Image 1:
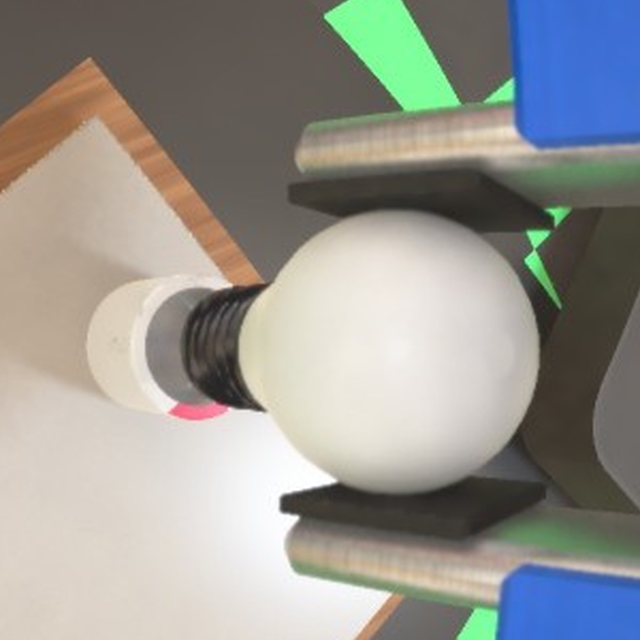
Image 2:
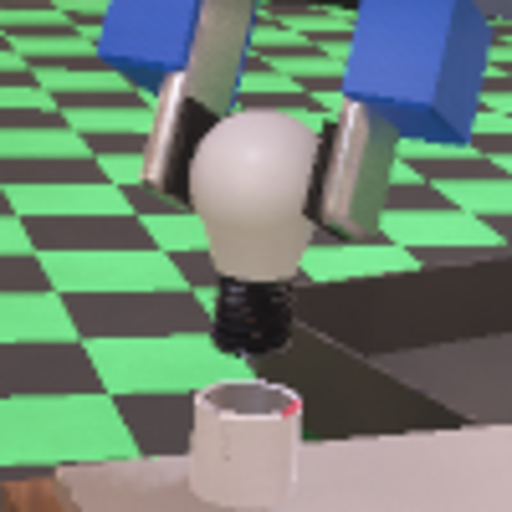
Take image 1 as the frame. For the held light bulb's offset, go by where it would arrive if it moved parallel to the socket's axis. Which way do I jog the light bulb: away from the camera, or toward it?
away

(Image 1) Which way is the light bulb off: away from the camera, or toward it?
toward
